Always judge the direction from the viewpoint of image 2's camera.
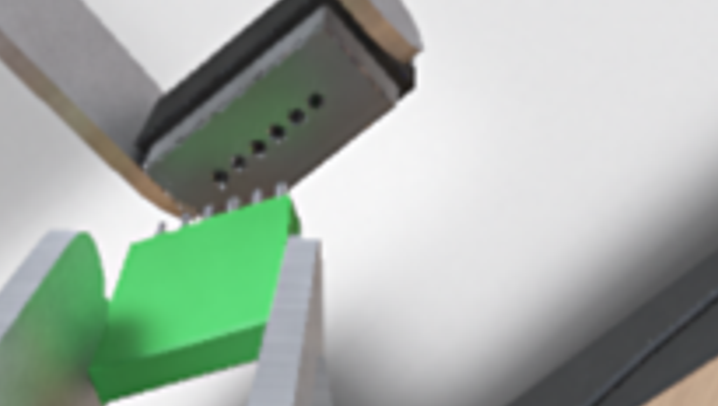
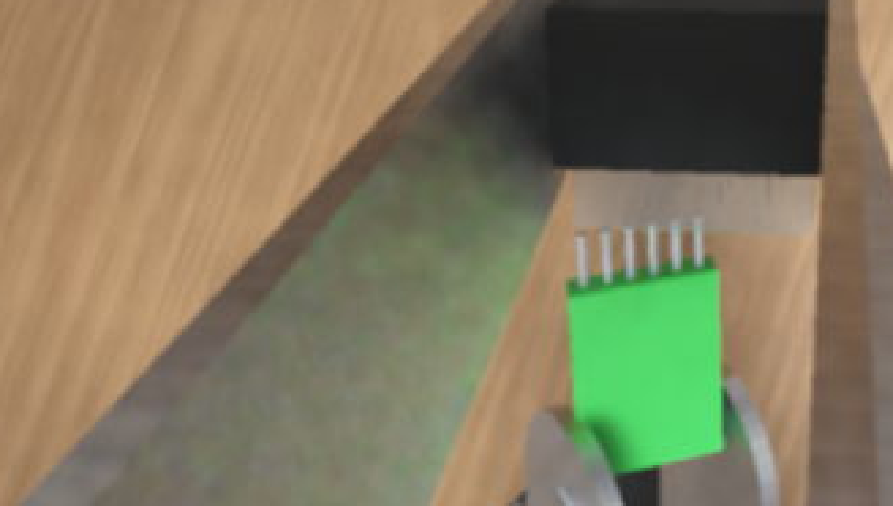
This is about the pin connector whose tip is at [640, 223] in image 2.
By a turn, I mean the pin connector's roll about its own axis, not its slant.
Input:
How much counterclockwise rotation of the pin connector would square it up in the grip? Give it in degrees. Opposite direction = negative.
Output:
19
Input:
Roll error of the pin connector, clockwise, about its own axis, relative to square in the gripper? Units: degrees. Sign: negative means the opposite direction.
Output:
19
